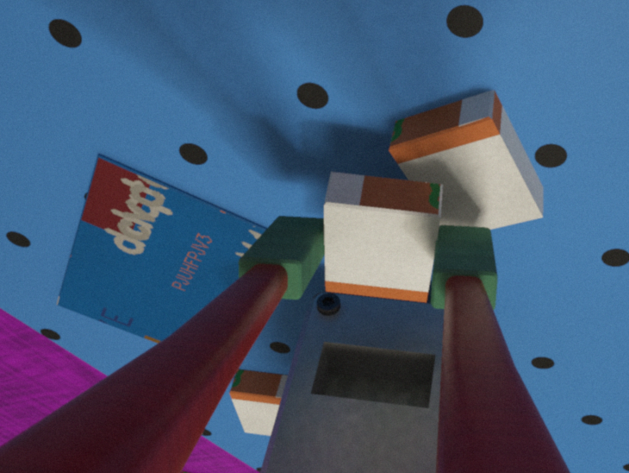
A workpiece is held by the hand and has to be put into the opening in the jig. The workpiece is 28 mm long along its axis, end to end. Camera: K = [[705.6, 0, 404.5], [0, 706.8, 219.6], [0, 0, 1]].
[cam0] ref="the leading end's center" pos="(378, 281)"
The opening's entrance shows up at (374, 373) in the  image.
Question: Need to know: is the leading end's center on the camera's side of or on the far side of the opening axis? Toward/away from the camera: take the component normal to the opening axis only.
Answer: far side

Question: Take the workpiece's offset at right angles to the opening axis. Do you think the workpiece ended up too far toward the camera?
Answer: No

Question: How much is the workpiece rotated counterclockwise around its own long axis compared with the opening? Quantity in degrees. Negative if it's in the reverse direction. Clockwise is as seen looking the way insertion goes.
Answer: +3

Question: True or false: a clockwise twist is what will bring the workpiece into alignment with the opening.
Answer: True

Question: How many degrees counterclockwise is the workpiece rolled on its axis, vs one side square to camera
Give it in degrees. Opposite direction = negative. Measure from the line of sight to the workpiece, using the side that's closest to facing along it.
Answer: -3

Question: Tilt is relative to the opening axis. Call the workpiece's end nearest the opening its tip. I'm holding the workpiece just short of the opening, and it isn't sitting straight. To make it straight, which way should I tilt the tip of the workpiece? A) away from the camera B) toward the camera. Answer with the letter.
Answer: B

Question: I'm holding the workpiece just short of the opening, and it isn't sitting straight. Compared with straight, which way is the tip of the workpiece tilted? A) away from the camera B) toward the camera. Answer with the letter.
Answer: A

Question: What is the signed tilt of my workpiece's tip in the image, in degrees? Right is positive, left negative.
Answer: -5°

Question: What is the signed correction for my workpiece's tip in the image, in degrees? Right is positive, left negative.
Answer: 5°
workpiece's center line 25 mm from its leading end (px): (384, 202)
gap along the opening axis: 0.0195 m
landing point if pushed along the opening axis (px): (381, 333)
